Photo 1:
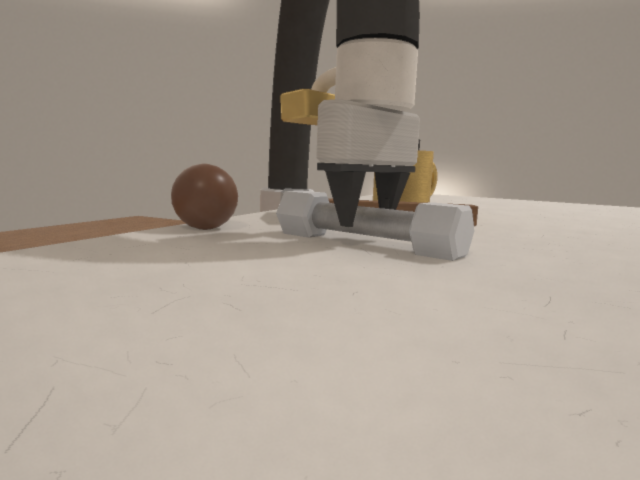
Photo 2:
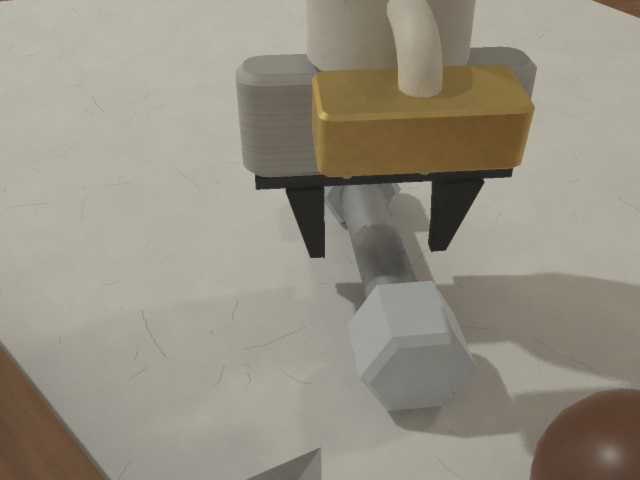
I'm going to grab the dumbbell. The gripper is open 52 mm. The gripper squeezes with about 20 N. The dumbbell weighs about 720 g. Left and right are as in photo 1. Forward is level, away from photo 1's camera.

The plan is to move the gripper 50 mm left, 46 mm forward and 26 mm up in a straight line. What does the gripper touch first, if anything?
Nothing
